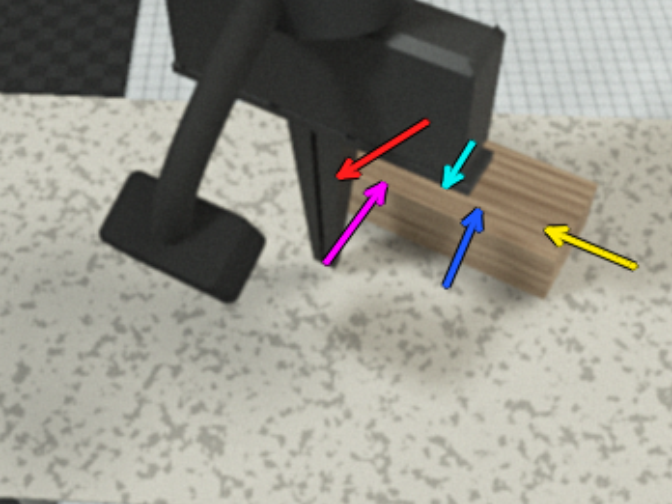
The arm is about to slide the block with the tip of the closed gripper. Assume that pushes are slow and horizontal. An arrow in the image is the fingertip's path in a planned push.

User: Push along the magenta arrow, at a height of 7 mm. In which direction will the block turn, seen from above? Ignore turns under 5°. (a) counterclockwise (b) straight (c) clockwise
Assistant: c
